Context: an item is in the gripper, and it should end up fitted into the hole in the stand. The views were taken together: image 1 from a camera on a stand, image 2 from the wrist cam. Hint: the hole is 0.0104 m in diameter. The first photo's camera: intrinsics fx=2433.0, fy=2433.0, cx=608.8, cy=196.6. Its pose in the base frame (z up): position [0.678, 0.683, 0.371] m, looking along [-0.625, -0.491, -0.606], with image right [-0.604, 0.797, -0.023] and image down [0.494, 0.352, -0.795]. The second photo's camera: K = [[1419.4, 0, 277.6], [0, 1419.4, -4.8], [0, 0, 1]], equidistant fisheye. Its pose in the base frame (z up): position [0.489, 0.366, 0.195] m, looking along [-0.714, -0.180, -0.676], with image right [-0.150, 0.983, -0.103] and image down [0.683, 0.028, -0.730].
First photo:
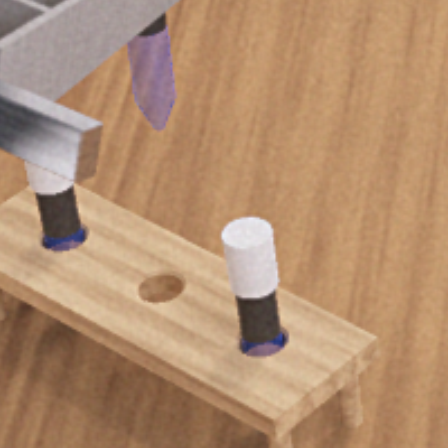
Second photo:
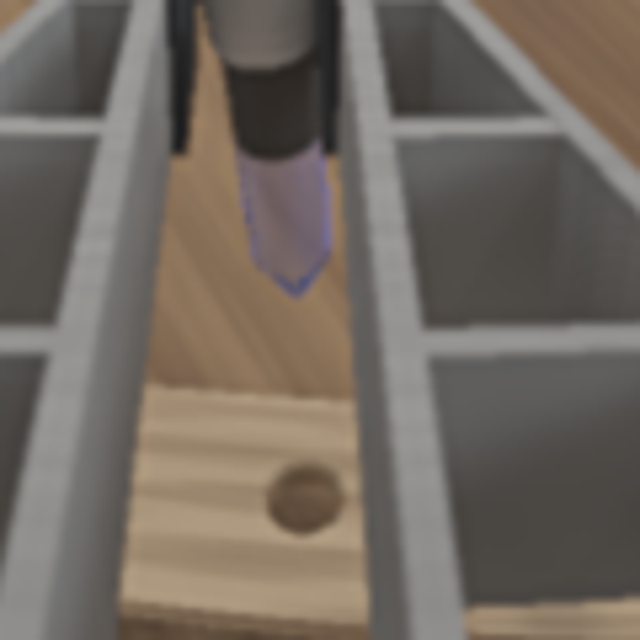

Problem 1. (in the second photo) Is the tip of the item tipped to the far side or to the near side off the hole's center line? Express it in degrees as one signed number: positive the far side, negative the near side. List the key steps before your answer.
If it were straight, the item would be seen about 36° from end-on
It's seen about 37° from end-on
Its tail end leans 37 - 36 = 1° to the far side, so its tip points to the near side
Final answer: -1
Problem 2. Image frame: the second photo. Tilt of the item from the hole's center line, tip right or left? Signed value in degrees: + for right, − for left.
-1
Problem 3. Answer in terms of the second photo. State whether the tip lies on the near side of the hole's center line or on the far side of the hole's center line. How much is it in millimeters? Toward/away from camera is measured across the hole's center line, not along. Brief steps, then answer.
The second photo: tip at [297, 289], hole at [303, 498]
The first photo: tip at [159, 128], hole at [160, 286]
Let g be the gap along the axis, d the offset away from the second photo's camera, and s the offset to the right in the second photo
s ≈ 3.7 mm
In the second photo it looks 23.0 mm out along the axis: 0.46 g + 0.89 d - 0.02 s = 23.0
In the first photo it looks 33.8 mm out along the axis: 0.78 g + 0.51 d - 0.35 s = 33.8
Solving: g = 42.4 mm, d = 4.0 mm
Final answer: far side, 4.0 mm
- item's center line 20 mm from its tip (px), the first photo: [149, 50]
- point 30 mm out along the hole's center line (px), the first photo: [141, 180]
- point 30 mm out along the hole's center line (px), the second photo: [280, 383]
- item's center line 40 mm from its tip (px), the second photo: [262, 25]
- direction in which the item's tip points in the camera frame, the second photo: [0.09, 0.75, 0.65]
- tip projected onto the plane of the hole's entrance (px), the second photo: [325, 465]
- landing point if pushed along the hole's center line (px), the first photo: [184, 277]
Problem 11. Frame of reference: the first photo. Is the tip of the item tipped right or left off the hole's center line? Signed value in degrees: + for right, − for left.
-2
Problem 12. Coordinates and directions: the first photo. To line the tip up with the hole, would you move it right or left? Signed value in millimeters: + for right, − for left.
-5.6
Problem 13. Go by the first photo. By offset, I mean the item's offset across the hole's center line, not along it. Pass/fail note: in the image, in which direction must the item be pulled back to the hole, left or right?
Left
